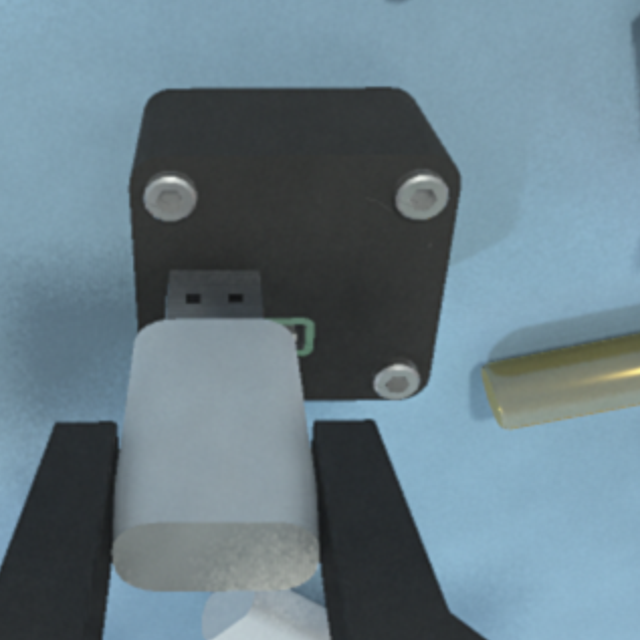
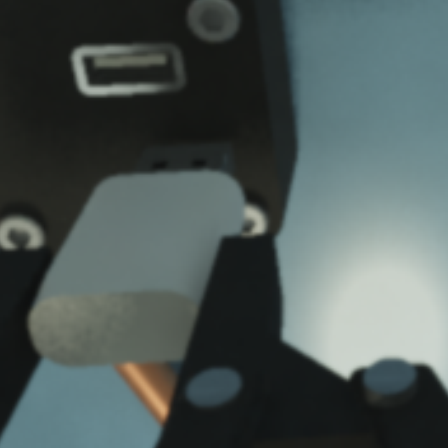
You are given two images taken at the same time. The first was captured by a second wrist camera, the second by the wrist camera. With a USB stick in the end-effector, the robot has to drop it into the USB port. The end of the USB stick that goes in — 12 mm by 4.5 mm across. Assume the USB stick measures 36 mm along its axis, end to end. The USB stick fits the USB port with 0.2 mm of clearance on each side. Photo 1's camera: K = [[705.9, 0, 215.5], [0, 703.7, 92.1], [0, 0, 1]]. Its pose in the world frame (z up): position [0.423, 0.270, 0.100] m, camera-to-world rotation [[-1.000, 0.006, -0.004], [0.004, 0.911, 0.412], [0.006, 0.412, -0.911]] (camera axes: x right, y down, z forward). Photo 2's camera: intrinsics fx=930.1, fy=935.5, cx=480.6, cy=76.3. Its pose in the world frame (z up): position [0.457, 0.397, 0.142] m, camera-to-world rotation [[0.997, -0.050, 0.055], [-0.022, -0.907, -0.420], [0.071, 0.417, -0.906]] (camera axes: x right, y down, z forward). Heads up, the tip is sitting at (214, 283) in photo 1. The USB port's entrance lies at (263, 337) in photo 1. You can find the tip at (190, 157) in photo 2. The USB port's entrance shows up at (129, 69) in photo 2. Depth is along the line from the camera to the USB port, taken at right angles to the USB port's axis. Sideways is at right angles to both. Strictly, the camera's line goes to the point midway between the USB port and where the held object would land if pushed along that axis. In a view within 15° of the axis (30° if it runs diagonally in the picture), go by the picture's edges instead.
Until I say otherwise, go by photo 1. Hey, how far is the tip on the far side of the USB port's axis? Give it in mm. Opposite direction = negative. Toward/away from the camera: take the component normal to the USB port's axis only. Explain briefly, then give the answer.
Photo 1: tip at (214, 283), USB port at (263, 337)
Photo 2: tip at (190, 157), USB port at (129, 69)
Let g be the gap along the axis, d the offset away from photo 1's camera, and s the offset to the right in photo 1
s ≈ -6.4 mm
In photo 1 it looks -7.3 mm out along the axis: 0.69 g + 0.72 d + 0.03 s = -7.3
In photo 2 it looks 6.3 mm out along the axis: 0.48 g - 0.66 d + 0.58 s = 6.3
Solving: g = 3.1 mm, d = -12.9 mm
Answer: -12.9
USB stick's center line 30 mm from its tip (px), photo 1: (215, 489)
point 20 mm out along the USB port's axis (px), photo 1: (274, 458)
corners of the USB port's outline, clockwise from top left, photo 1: (221, 324), (306, 324), (304, 349), (221, 350)
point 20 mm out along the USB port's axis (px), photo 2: (84, 138)
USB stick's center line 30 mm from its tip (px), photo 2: (134, 291)
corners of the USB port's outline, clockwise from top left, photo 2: (80, 55), (172, 51), (177, 82), (87, 87)
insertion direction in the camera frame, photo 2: [-0.07, -0.42, 0.91]
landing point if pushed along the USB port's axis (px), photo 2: (195, 146)
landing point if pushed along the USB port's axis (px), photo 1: (214, 267)
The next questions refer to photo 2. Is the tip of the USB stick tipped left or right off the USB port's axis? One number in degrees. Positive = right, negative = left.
0
